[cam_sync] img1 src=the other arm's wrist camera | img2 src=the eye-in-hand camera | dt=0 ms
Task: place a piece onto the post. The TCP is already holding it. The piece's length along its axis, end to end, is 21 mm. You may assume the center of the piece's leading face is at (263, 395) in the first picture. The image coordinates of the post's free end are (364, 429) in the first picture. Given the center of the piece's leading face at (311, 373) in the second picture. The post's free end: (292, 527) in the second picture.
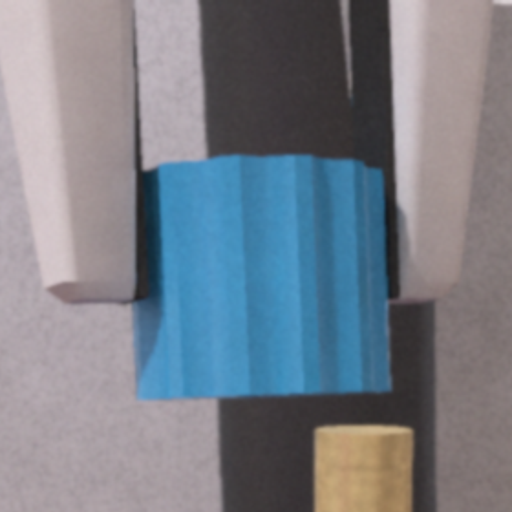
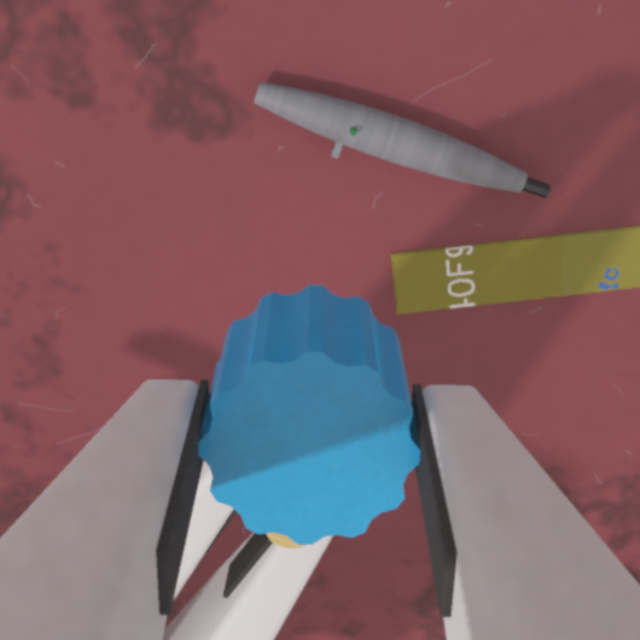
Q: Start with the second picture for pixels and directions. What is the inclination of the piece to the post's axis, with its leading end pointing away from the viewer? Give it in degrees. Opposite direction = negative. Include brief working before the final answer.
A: If it were straight, the piece would be seen about 30° from end-on
It's seen about 25° from end-on
Its tail end leans 30 - 25 = 5° toward the viewer, so its leading end points away from the viewer
Final answer: 5
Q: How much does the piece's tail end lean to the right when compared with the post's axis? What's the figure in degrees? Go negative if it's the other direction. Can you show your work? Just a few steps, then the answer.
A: Leading end at (311, 373)
20 mm back along its center line: (309, 450)
If it were straight, that would be at (311, 462)
The difference has a component of 1.9 px to the left
At about 9.05 px/mm, that's 1.9 / 9.05 = 0.2 mm
Its tail end leans asin(0.2 / 20) = 1° that way, so its leading end points to the right
Final answer: -1
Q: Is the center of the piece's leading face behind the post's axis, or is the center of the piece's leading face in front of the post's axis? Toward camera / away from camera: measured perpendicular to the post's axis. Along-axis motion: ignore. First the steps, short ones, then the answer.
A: The second picture: leading end at (311, 373), post at (292, 527)
The first picture: leading end at (263, 395), post at (364, 429)
Let g be the gap along the axis, d the offset away from the second picture's camera, and s the offset to the right in the second picture
s ≈ 2.3 mm
In the second picture it looks -19.7 mm out along the axis: 0.63 g + 0.78 d - 0.01 s = -19.7
In the first picture it looks 3.2 mm out along the axis: 1.0 g - 0.08 d + 0.04 s = 3.2
Solving: g = 1.0 mm, d = -26.1 mm
Final answer: In front
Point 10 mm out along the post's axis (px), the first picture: (365, 302)
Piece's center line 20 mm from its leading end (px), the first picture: (254, 183)
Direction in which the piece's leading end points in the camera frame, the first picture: [0.04, 1.00, 0.08]
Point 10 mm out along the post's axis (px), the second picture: (290, 575)
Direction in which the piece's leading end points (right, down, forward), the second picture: [-0.03, -0.40, 0.91]
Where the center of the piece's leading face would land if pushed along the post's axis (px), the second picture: (311, 368)
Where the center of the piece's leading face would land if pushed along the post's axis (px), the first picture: (263, 407)
